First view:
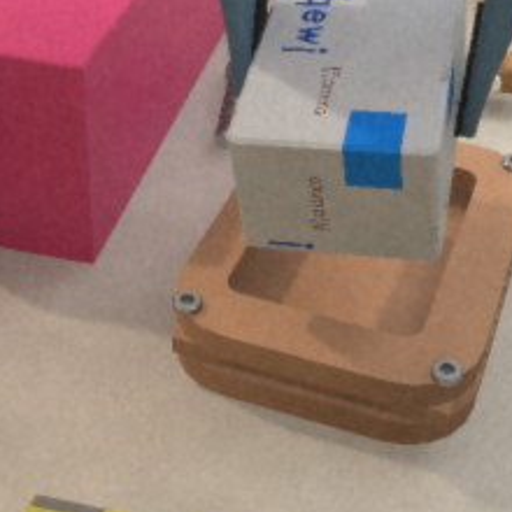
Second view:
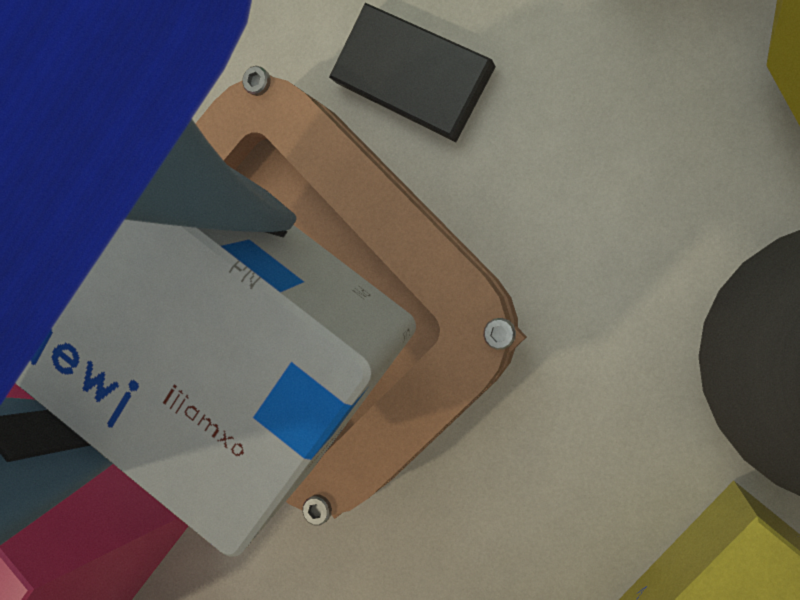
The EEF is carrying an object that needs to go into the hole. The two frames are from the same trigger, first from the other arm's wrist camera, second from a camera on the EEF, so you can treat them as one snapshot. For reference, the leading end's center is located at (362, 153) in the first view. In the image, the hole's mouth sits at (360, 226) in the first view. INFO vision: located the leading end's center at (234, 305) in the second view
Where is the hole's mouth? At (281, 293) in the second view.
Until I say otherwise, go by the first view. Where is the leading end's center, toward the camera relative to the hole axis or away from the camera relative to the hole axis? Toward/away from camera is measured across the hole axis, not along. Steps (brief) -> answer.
The first view: leading end at (362, 153), hole at (360, 226)
The second view: leading end at (234, 305), hole at (281, 293)
Let g be the gap along the axis, d the offset away from the first view's camera, and s the offset to the right in the first view
s ≈ -1.1 mm
In the first view it looks 15.2 mm out along the axis: 0.79 g + 0.61 d = 15.2
In the second view it looks 2.3 mm across the axis (down is positive): -0.53 d - 0.85 s = 2.3
Solving: g = 21.2 mm, d = -2.6 mm
So: toward
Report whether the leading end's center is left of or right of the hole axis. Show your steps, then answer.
Leading end at (362, 153), hole at (360, 226)
Gap along the axis ≈ 21.3 mm
Pushed straight in, it lands at (354, 233)
Its miss has a component of 4.8 px left
Scale that way ≈ 4.54 px/mm
Offset = 4.8 / 4.54 = 1.1 mm
So: left
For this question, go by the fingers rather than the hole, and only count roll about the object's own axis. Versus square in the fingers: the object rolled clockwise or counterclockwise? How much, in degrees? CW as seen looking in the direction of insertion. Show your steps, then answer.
Across its leading end, its midline runs from (276, 148) to (450, 159)
Square in the fingers, that would run from (277, 147) to (450, 160)
So it's rolled about 1° counterclockwise
So: counterclockwise, 1°
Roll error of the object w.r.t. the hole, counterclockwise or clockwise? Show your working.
Across its leading end, its midline runs from (276, 148) to (450, 159)
Matched to the hole, that would run from (279, 141) to (449, 167)
So it's rolled about 7° counterclockwise
So: counterclockwise
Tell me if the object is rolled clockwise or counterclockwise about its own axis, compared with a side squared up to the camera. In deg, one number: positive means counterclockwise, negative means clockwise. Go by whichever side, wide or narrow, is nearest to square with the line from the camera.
-12
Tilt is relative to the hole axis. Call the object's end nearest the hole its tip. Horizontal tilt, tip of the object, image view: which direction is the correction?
Left
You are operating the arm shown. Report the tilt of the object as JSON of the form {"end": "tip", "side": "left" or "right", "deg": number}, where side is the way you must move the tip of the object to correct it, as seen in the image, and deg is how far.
{"end": "tip", "side": "left", "deg": 7}
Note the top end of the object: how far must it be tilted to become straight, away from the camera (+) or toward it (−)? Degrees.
9°
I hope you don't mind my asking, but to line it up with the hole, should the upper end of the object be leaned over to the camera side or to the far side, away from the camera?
Far side
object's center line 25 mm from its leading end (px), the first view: (355, 60)
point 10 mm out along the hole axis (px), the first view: (363, 190)
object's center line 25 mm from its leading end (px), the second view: (154, 338)
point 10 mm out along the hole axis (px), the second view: (257, 293)
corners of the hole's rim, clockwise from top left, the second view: (253, 124), (448, 331), (310, 468), (138, 261)
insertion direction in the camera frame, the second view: [0.30, 0.00, 0.95]
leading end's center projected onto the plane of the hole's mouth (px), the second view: (288, 304)
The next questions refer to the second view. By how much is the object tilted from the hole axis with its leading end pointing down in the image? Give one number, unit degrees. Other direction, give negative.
-11
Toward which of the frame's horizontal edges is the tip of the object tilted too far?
Toward the top edge
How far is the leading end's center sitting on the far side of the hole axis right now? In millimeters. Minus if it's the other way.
-1.7
